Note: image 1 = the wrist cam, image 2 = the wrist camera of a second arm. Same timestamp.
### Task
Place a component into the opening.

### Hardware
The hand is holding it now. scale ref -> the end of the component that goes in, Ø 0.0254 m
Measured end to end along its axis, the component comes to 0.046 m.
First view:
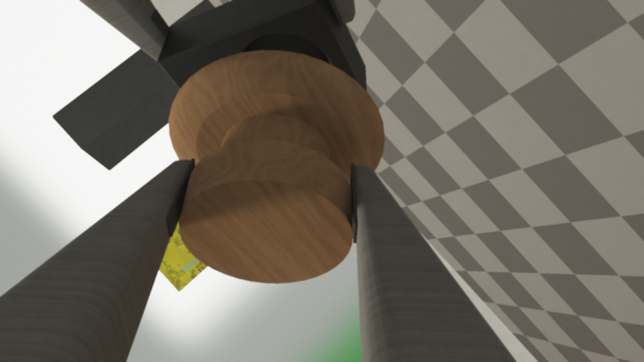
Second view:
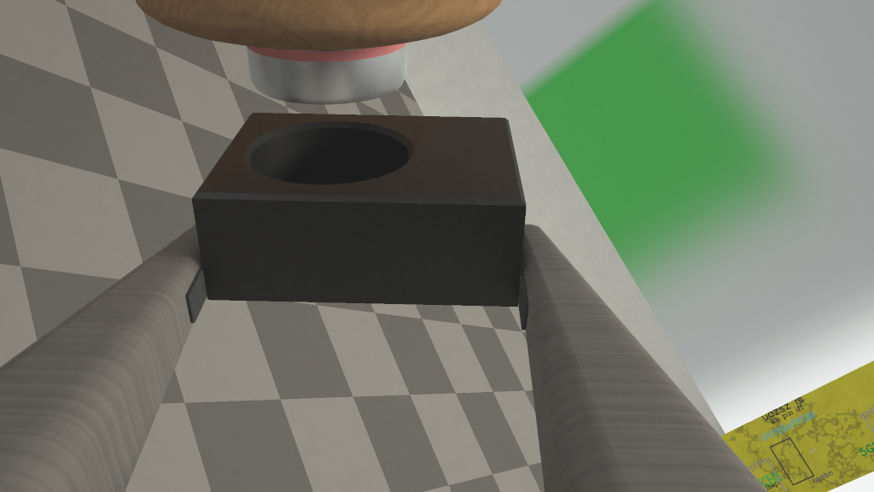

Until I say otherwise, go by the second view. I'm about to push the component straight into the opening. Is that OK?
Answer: Yes. It's lined up and straight, so push it straight in.
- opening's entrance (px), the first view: (285, 76)
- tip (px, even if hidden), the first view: (281, 104)
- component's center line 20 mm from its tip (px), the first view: (275, 155)
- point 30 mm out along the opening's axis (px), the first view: (277, 148)
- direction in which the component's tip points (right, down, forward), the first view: [0.03, -0.74, 0.67]
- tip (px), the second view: (329, 80)
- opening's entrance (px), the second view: (330, 149)
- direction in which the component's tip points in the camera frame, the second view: [-0.02, 0.87, 0.49]
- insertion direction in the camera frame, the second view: [-0.02, 0.87, 0.49]
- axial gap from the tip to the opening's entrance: 11.9 mm
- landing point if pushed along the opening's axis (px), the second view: (333, 148)
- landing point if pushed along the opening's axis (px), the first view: (284, 78)
